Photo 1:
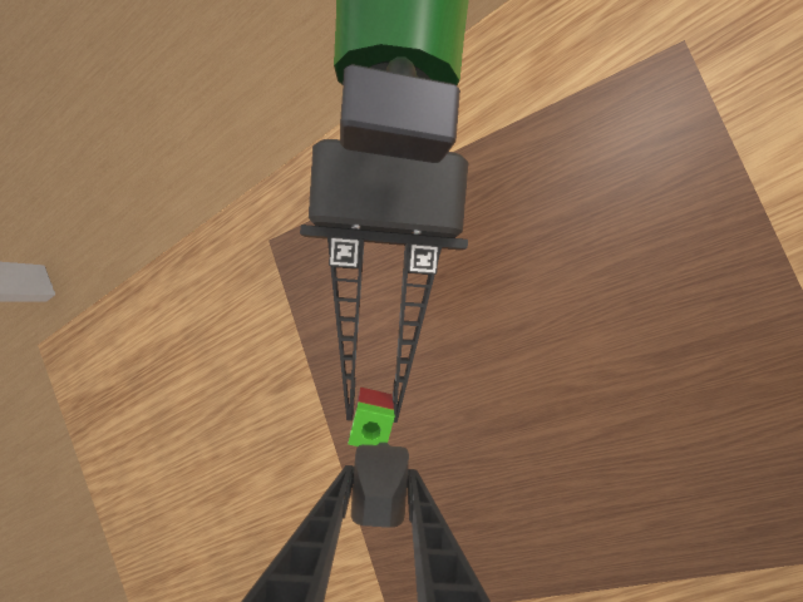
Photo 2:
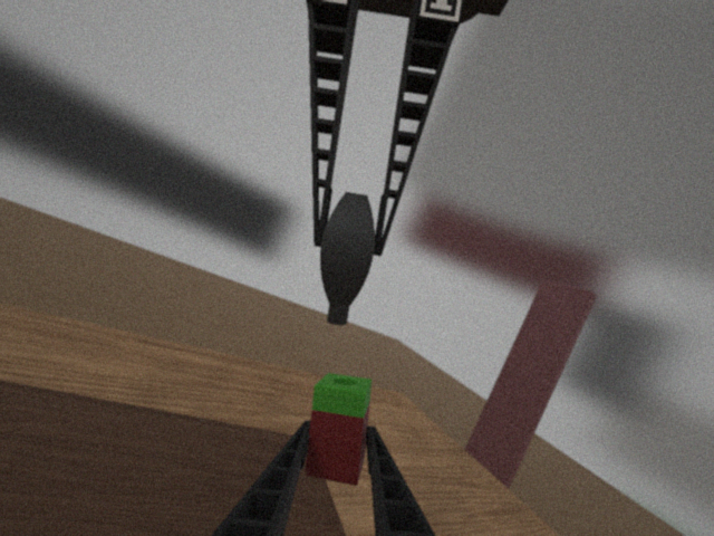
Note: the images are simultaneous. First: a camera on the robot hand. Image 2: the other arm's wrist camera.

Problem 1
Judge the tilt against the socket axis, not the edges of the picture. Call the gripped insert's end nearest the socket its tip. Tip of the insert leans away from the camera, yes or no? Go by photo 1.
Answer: Yes
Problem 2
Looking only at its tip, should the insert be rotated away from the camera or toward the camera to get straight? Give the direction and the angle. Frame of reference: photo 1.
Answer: Toward the camera, 10°
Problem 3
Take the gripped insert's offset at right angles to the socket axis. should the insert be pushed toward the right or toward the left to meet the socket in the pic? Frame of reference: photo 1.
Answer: toward the left
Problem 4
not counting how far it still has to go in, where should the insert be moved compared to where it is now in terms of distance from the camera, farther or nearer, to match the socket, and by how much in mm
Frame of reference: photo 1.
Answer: farther, 2.1 mm
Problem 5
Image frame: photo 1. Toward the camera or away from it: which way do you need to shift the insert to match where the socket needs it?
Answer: Away
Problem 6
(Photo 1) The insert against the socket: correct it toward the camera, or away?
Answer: away
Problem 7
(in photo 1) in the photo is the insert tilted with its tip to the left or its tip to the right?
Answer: right
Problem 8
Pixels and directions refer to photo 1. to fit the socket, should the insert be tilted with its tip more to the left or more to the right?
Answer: left
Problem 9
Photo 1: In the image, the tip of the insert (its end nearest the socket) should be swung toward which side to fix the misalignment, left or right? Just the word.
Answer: left
